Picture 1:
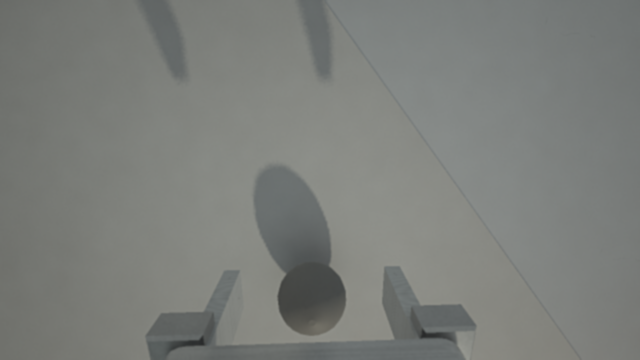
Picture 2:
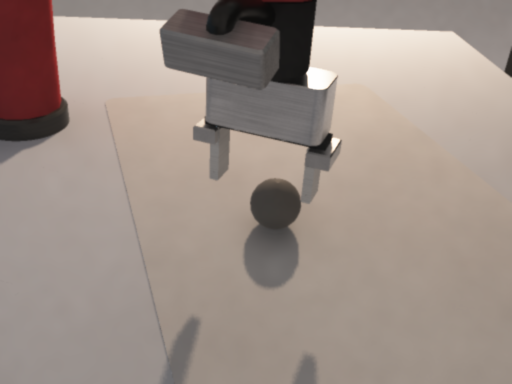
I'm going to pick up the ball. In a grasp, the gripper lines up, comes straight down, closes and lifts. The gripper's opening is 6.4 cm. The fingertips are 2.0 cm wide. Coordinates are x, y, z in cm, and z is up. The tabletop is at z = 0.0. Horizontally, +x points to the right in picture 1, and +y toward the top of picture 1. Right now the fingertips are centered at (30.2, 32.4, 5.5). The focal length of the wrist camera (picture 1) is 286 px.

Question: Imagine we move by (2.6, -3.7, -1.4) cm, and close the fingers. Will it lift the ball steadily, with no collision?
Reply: No

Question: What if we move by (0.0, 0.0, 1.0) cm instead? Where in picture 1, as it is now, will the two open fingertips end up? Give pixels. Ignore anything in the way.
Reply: (237, 302) and (388, 298)

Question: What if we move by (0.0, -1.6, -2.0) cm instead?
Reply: (253, 290) and (371, 287)

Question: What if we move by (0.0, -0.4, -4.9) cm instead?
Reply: (261, 243) and (363, 240)

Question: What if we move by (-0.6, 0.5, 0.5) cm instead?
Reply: (225, 285) and (372, 281)

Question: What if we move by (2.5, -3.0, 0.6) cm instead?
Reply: (298, 350) and (434, 345)

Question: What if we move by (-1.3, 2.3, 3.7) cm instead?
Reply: (166, 300) and (372, 294)

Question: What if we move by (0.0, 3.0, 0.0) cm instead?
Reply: (237, 226) and (386, 223)
